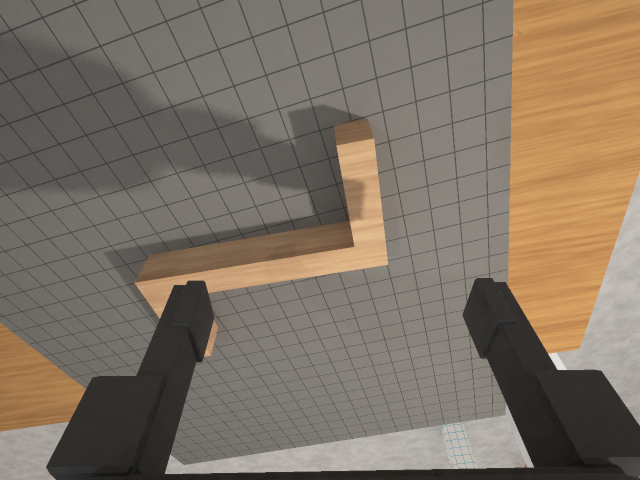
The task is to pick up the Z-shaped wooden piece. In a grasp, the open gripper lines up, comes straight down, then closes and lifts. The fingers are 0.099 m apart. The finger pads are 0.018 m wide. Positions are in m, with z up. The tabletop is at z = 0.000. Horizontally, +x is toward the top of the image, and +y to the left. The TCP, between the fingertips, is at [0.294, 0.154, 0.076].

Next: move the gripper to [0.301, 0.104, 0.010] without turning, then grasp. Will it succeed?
Yes.

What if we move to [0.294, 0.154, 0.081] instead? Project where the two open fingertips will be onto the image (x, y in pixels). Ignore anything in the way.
[206, 310] and [471, 307]

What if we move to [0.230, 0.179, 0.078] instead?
[182, 396] and [387, 393]

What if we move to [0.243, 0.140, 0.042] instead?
[267, 318] and [449, 316]

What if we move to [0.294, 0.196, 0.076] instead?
[98, 301] and [358, 298]

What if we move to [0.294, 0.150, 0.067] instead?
[225, 283] and [470, 280]

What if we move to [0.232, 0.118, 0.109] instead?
[308, 460] and [543, 455]

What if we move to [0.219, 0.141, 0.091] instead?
[260, 432] and [467, 429]
